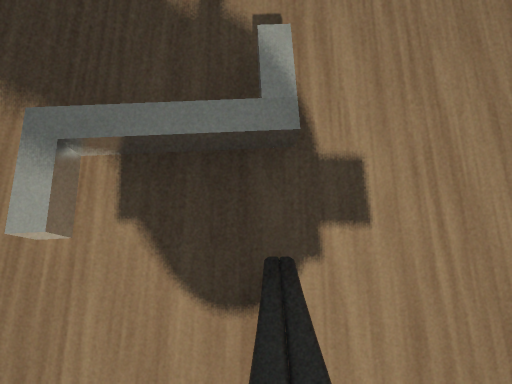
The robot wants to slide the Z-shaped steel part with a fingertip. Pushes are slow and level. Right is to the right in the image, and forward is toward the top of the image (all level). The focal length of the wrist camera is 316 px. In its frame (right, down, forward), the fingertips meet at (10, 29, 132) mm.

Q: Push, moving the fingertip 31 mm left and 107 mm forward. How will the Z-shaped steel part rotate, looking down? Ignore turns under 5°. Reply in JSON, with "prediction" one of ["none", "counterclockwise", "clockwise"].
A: {"prediction": "counterclockwise"}
